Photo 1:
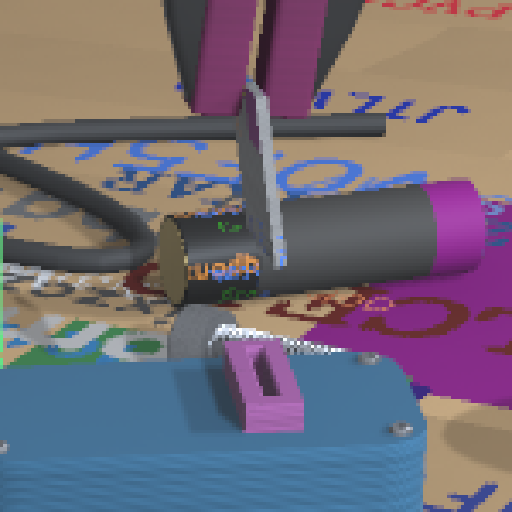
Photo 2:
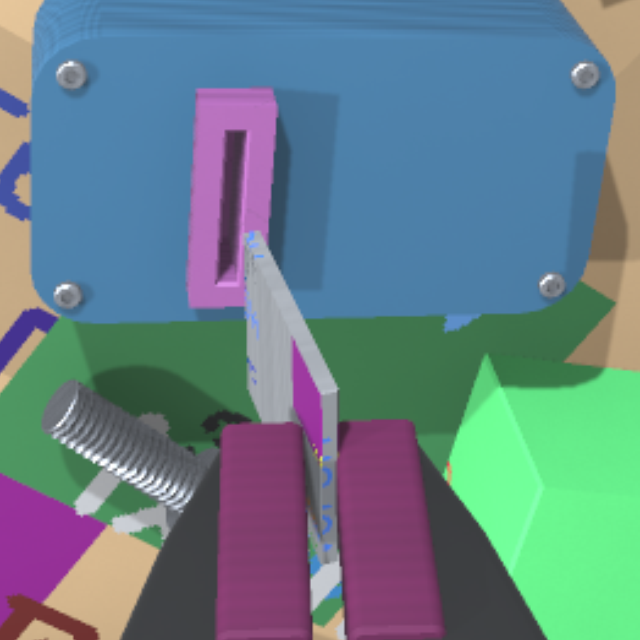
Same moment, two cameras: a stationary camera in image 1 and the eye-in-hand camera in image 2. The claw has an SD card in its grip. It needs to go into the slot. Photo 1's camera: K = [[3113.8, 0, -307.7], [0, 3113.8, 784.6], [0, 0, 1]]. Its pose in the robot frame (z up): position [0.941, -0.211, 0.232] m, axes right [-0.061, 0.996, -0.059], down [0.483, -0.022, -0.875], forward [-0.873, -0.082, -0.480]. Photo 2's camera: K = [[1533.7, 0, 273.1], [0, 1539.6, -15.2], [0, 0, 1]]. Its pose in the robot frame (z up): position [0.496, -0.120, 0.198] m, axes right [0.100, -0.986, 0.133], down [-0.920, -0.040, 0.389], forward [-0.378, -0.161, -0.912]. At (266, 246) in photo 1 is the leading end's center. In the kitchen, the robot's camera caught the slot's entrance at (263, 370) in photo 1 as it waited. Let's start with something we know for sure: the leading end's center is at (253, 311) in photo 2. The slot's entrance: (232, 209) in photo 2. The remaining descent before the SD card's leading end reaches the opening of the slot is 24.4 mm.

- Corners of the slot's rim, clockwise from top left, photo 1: (247, 347), (261, 346), (279, 394), (264, 395)
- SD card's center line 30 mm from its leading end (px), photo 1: (247, 90)
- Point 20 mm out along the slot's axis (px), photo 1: (266, 269)
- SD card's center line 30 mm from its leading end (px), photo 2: (324, 468)
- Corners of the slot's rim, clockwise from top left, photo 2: (227, 132), (247, 132), (237, 283), (218, 284)
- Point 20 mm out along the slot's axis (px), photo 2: (249, 290)
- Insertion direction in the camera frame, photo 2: [-0.13, -0.39, 0.91]
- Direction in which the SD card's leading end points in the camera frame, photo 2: [-0.27, -0.39, 0.88]
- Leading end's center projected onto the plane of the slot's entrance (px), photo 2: (232, 210)
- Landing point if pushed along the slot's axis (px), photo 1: (262, 370)
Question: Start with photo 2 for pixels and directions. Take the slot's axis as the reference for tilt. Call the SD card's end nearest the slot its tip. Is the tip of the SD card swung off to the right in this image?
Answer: No.
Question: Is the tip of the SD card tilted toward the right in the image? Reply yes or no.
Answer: no
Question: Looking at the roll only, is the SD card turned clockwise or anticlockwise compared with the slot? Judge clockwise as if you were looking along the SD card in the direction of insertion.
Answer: Anticlockwise
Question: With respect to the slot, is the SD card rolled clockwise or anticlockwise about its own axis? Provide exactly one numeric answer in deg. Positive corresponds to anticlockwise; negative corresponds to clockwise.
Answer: 5
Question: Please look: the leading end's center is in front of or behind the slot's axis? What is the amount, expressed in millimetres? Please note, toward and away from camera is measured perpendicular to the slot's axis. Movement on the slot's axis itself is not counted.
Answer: 0 mm
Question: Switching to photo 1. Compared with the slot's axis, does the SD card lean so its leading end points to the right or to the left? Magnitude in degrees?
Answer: Right, 8°
